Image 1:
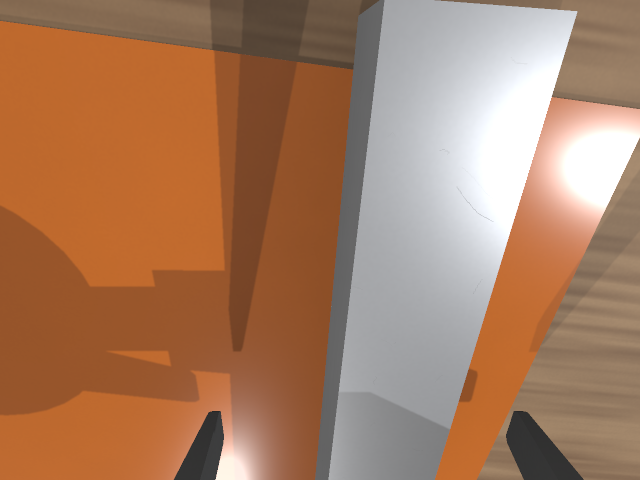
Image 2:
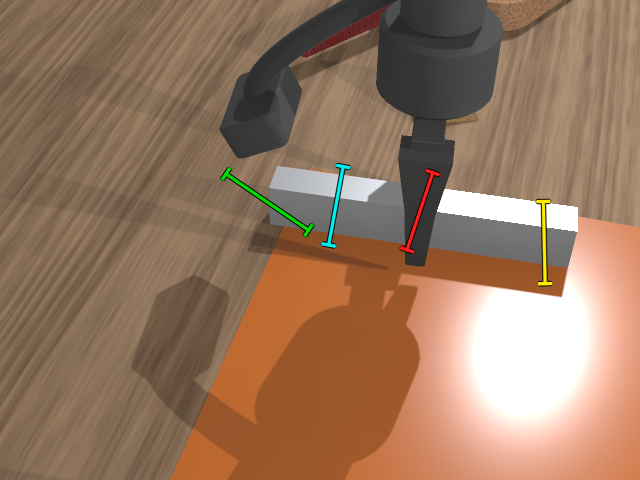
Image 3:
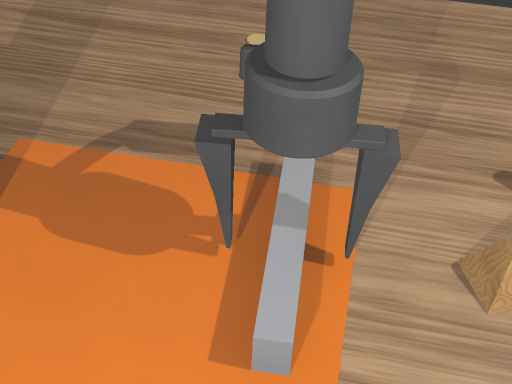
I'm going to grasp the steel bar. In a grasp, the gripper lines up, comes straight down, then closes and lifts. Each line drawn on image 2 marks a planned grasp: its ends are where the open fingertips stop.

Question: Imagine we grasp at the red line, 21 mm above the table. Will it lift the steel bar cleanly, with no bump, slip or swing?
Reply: Yes
